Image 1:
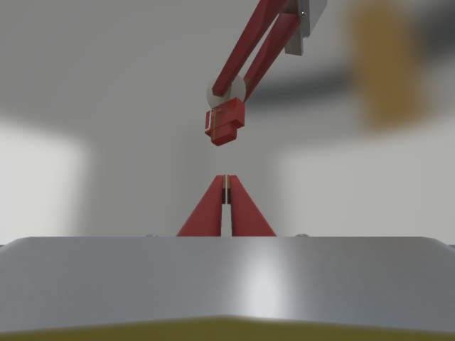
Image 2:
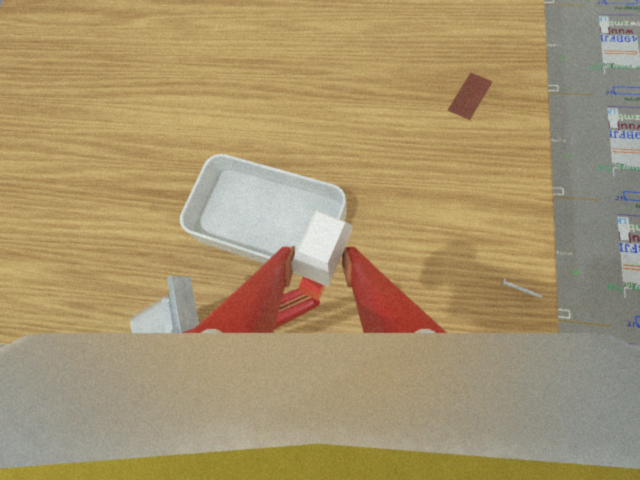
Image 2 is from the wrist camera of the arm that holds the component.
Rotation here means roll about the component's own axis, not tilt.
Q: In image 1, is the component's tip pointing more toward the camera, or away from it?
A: toward
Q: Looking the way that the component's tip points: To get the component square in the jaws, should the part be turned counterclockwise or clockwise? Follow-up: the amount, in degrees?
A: counterclockwise, 23 degrees
